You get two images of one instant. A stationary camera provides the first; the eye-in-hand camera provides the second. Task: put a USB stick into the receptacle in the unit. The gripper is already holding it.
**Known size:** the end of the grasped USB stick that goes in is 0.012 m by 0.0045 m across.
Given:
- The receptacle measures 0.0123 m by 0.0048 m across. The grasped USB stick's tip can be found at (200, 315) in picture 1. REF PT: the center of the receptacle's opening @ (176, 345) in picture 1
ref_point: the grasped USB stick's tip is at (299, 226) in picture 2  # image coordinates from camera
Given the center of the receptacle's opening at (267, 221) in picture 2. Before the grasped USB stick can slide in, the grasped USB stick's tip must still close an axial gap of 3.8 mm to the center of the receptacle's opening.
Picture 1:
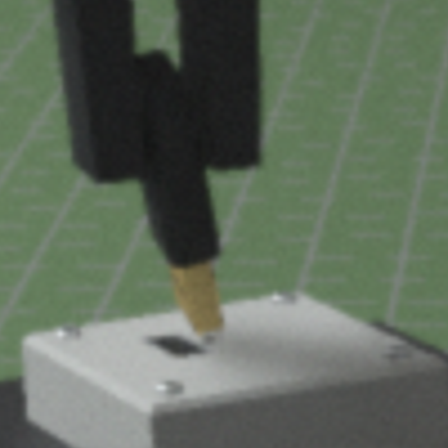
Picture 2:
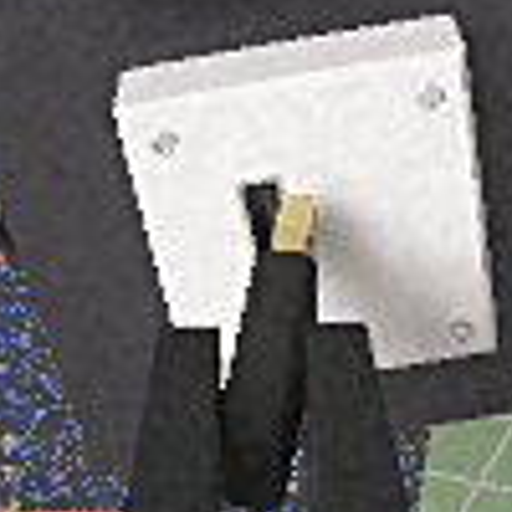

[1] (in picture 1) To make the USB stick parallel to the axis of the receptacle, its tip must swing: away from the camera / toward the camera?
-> Toward
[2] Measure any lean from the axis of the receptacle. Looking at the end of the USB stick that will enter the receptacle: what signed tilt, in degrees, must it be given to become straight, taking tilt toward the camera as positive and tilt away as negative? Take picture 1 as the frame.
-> 14°
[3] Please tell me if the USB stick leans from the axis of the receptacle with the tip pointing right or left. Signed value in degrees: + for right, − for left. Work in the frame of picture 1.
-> 7
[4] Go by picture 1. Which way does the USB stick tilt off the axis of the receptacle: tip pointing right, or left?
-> Right
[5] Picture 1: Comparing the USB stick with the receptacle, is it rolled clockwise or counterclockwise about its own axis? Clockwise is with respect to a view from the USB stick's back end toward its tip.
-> Clockwise
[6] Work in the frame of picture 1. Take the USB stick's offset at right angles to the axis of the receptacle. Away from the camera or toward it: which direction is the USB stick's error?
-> Away from the camera.
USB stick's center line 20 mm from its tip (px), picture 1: (176, 197)
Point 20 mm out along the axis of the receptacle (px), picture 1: (167, 214)
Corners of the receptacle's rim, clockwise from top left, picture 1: (145, 339), (174, 335), (208, 352), (177, 357)
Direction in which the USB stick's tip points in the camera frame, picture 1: [0.22, 0.91, 0.35]
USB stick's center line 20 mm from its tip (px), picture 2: (277, 337)
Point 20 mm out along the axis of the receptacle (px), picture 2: (269, 304)
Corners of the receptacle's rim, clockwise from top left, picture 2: (241, 186), (276, 180), (292, 256), (258, 261)
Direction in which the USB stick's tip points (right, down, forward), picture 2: [0.13, -0.70, 0.70]
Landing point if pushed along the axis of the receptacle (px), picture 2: (298, 212)
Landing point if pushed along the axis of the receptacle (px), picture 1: (202, 340)
